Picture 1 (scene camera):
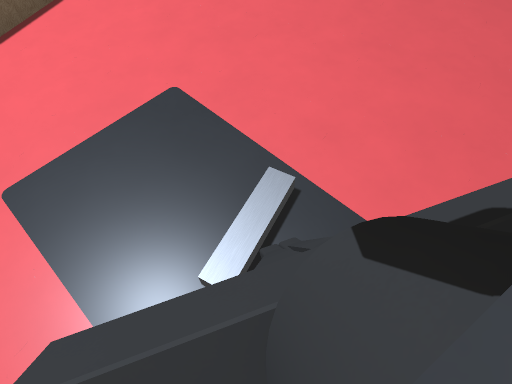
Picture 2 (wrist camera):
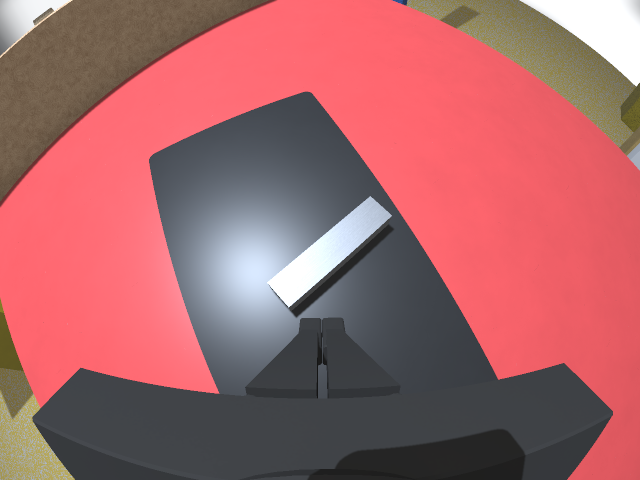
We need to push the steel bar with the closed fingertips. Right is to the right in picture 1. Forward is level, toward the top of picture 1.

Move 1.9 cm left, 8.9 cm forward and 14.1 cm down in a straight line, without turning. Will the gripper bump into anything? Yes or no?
Yes
